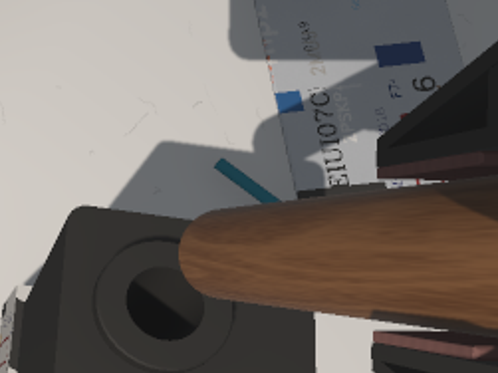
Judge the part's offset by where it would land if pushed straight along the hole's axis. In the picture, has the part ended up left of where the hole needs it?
No

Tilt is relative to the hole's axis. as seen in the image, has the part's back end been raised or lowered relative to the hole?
it's been lowered.
